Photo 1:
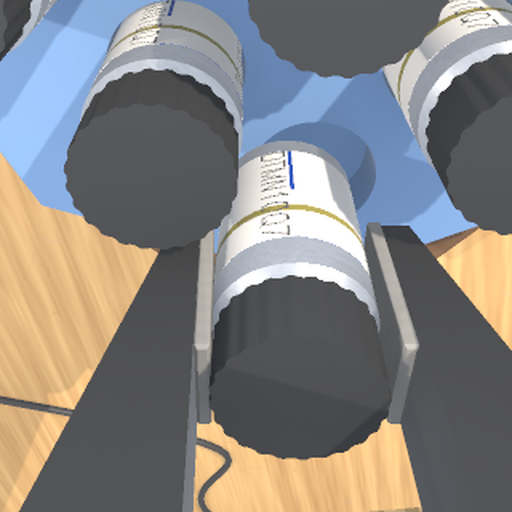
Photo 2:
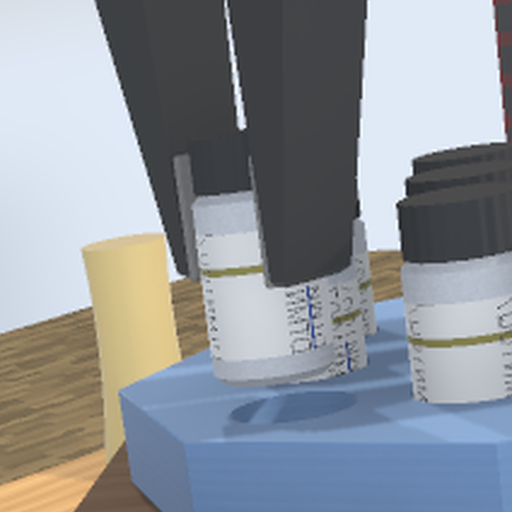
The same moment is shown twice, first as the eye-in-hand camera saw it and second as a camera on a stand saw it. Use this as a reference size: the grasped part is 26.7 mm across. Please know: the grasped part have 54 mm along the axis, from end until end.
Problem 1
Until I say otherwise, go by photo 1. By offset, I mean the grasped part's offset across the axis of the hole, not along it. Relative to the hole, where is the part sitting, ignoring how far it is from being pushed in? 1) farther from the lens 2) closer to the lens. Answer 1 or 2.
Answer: 2
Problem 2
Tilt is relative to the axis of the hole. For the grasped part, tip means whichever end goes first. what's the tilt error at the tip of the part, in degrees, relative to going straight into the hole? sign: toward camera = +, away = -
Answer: -2°
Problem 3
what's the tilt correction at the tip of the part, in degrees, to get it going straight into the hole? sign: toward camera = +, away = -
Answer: +2°
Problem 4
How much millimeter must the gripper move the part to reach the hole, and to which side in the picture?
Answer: 6.1 mm to the right
